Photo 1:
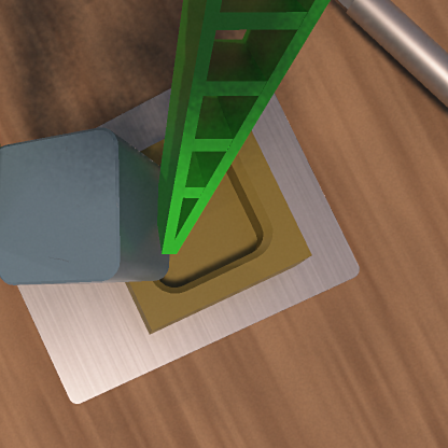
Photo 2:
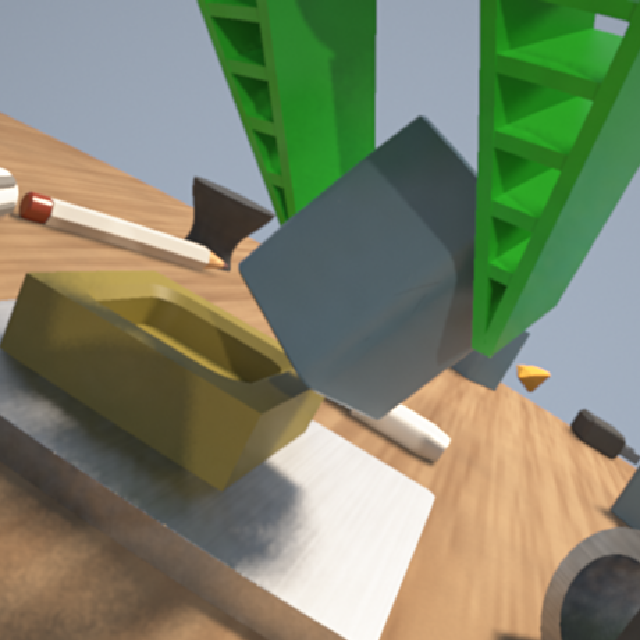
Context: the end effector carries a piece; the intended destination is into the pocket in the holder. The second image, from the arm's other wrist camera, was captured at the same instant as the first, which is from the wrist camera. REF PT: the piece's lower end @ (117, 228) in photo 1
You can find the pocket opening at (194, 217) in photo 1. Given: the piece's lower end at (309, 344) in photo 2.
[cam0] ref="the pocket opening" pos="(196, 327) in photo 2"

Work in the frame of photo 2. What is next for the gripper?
Tilt the piece's tail end 21° to the left and 5° further from the camera, pivoting on its lower end. Twist it 26° anticlockwise, as seen from its tail end. Move the piece 19 mm to the left and 10 mm further from the camera. Then guide it straight in.
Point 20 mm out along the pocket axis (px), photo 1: (205, 190)
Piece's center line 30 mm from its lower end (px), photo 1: (69, 216)
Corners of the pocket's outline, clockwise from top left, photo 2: (86, 291), (167, 287), (293, 360), (236, 380)
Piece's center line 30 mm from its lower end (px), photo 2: (451, 233)
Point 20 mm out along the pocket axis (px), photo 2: (246, 229)
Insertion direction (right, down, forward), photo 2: [-0.49, 0.81, 0.32]
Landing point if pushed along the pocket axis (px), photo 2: (286, 388)
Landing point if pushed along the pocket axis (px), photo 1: (117, 237)
